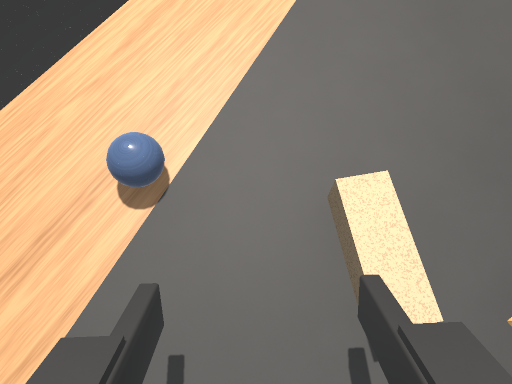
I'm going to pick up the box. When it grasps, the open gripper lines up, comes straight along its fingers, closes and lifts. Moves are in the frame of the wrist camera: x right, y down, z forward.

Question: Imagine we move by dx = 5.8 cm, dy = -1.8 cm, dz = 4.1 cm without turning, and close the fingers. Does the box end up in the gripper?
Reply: Yes.

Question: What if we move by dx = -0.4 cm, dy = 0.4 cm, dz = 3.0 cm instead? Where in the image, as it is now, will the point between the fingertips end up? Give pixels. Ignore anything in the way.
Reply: (251, 289)

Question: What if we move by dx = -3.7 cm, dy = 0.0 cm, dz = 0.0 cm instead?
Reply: (161, 300)
